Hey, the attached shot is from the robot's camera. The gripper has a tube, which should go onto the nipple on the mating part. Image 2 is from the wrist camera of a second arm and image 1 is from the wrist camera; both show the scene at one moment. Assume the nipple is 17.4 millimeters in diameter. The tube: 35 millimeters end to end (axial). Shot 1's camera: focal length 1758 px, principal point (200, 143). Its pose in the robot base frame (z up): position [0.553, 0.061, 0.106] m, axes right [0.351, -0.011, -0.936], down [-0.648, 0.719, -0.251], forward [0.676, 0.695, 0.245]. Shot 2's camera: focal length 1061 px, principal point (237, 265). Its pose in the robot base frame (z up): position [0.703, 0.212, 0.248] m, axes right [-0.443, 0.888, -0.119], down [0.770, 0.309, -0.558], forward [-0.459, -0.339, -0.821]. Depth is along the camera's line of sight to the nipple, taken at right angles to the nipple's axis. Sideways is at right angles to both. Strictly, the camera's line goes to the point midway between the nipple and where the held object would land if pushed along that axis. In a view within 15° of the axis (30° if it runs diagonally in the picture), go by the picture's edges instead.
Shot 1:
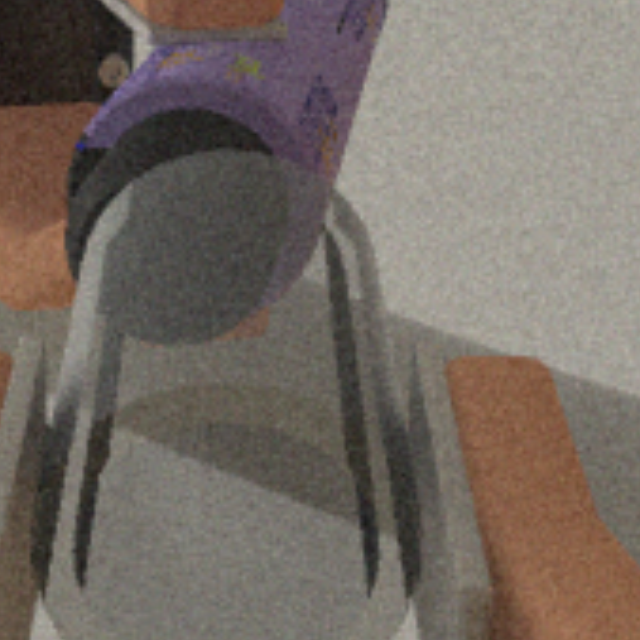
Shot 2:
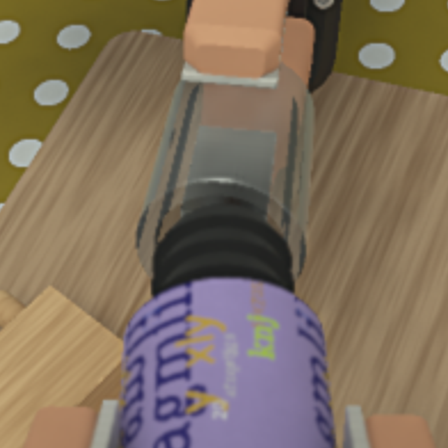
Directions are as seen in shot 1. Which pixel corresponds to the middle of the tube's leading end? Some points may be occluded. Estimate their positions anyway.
(229, 286)
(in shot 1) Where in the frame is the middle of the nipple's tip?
(160, 260)
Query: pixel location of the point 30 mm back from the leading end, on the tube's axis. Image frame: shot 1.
(226, 508)
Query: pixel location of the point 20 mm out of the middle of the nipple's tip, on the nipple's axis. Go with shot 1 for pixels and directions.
(109, 352)
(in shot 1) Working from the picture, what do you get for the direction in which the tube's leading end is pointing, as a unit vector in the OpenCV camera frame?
[0.02, -0.37, 0.93]
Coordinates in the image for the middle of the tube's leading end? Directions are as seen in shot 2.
(220, 250)
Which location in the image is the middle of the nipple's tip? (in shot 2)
(221, 243)
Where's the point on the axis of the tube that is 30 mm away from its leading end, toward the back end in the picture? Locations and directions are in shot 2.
(239, 131)
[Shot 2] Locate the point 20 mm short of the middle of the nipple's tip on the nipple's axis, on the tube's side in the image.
(219, 140)
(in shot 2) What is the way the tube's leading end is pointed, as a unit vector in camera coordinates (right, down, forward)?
[-0.09, 0.62, -0.78]
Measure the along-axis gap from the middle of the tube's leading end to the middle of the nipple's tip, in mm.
4.8 mm
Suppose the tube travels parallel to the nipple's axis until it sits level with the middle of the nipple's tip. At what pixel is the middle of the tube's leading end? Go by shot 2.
(220, 277)
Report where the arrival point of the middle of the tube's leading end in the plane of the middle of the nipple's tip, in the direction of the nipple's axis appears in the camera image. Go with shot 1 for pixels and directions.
(238, 266)
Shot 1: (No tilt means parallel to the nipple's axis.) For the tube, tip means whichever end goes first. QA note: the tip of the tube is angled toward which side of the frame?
Left
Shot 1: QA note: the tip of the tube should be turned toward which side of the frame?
Right
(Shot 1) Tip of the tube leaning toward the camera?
Yes
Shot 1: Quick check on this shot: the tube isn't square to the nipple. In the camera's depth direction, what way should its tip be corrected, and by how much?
Away from the camera, 3.4°
